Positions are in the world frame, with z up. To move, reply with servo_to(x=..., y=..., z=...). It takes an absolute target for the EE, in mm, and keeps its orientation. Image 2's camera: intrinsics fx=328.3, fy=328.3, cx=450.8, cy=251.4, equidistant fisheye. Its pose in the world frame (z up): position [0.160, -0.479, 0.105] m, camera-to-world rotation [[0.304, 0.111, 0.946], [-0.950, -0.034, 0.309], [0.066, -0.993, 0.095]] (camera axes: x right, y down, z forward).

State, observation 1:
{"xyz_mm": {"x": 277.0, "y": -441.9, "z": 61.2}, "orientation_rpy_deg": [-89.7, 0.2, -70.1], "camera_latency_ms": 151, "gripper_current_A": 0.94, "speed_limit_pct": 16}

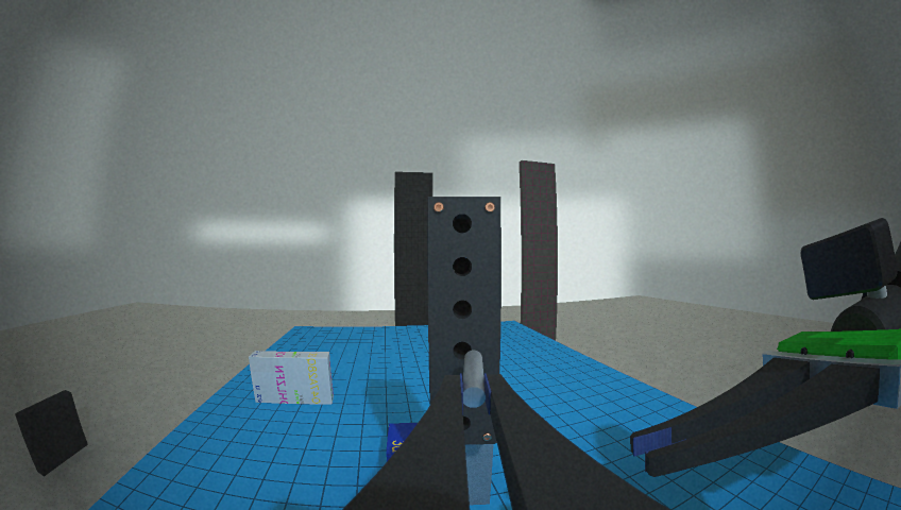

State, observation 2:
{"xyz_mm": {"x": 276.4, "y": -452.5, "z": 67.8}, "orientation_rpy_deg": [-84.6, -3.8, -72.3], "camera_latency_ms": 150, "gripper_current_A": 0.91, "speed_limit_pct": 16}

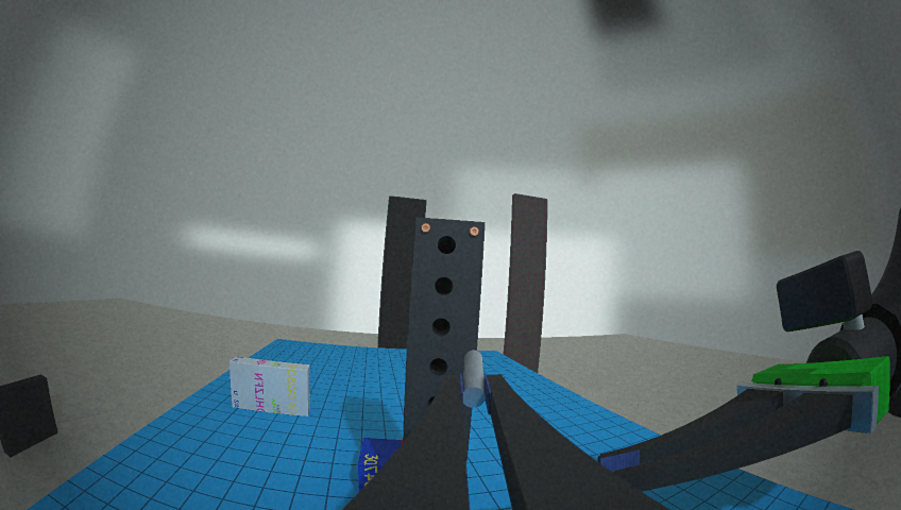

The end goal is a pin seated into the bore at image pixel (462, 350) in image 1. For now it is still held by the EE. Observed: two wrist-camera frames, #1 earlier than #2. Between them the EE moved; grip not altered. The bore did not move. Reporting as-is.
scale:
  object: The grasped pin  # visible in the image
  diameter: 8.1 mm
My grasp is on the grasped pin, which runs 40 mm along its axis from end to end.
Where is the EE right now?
{"x": 276.4, "y": -452.5, "z": 67.8}
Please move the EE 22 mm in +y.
servo_to(x=276.4, y=-430.5, z=67.8)
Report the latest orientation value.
[-84.6, -3.8, -72.3]
